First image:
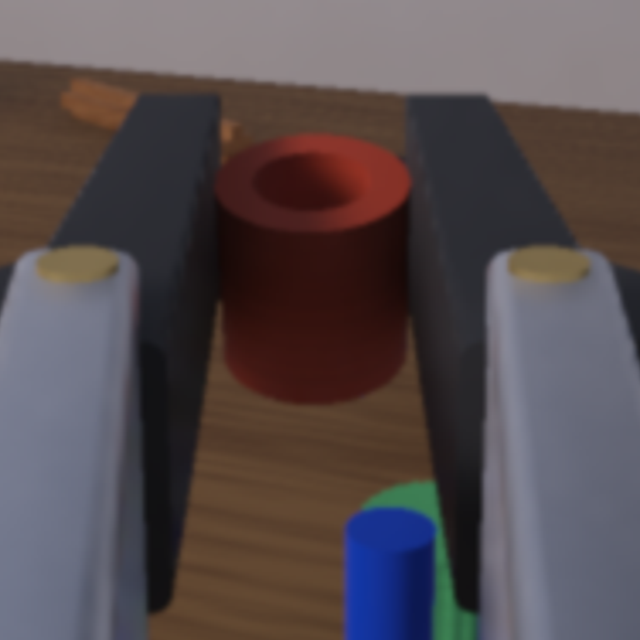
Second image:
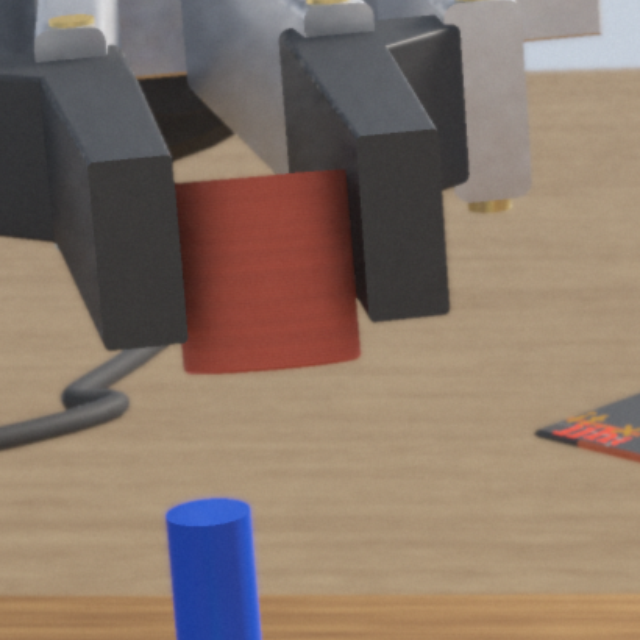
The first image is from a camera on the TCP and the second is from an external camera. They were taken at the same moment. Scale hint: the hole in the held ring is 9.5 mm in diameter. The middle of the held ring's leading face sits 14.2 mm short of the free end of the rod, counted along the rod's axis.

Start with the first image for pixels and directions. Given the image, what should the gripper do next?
Swing the held ring's tail end 13 degrees farther from the camera, pivoting on its bottom. Shift the held ring 7 mm right and 4 mm closer to the camera. Then push it straight on.
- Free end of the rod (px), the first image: [391, 528]
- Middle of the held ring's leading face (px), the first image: [315, 351]
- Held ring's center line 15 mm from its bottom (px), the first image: [312, 198]
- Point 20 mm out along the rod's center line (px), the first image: [394, 307]
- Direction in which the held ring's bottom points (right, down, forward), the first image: [0.02, 0.87, 0.50]
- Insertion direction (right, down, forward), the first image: [0.00, 0.96, 0.29]
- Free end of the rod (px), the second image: [208, 511]
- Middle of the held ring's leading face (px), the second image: [272, 365]
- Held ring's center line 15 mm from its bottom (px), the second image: [258, 195]
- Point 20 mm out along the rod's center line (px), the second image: [189, 297]
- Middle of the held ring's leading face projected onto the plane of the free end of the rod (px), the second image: [285, 519]
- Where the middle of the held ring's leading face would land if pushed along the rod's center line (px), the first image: [315, 502]

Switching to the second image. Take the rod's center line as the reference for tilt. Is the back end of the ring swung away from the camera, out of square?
Yes

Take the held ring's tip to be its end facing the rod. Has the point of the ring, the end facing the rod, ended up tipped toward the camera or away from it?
Toward the camera
